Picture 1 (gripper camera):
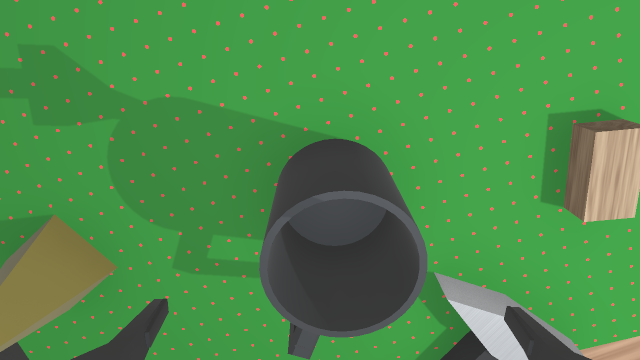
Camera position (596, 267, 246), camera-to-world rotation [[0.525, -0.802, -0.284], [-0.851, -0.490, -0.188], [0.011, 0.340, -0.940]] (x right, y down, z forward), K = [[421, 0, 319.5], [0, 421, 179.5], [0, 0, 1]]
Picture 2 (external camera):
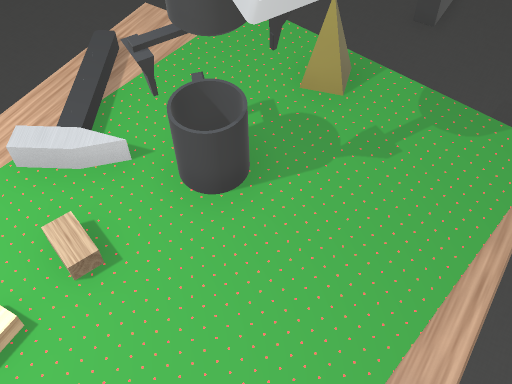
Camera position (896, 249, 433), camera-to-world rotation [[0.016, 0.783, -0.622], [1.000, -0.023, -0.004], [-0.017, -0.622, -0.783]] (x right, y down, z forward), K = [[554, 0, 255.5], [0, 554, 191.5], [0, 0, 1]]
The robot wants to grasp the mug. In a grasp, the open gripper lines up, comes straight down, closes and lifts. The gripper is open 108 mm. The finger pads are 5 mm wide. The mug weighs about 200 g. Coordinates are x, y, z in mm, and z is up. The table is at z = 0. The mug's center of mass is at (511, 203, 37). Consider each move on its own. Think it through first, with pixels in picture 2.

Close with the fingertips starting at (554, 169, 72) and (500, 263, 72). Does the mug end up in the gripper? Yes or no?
Open fingertips: (167, 145) and (270, 102)
Their height above the table: 72 mm
Way in: clear.
The fingers overlap it by 14 mm from their tips.
Width at the pads: 68 mm
Once gripped, the pads press on it about 20° from head-on.
Weight: about 200 g
Center of mass: (210, 137), 21 mm horizontally from the middle of where it's gripped
The pads can hold that.
Answer: Yes

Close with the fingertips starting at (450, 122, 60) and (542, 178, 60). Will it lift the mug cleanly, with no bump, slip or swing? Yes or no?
Open fingertips: (131, 80) and (180, 144)
Their height above the table: 60 mm
Way in: a finger hits the mug at (180, 124).
Answer: No

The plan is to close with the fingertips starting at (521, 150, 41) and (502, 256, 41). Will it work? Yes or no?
Open fingertips: (155, 143) and (263, 126)
Their height above the table: 41 mm
Way in: clear.
The fingers overlap it by 44 mm from their tips.
Width at the pads: 72 mm
Once gripped, the pads press on it head-on.
Weight: about 200 g
Center of mass: (210, 137), 4 mm horizontally from the middle of where it's gripped
The pads can hold that.
Answer: Yes
